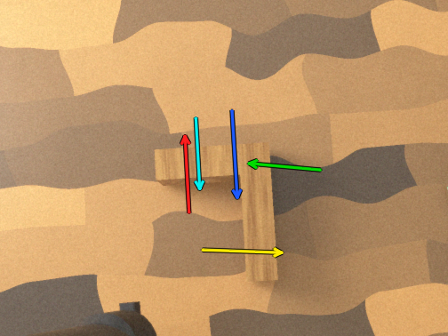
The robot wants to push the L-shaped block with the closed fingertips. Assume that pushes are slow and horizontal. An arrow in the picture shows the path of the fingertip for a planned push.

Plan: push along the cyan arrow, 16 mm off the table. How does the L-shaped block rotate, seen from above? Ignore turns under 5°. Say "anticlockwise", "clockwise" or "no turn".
anticlockwise
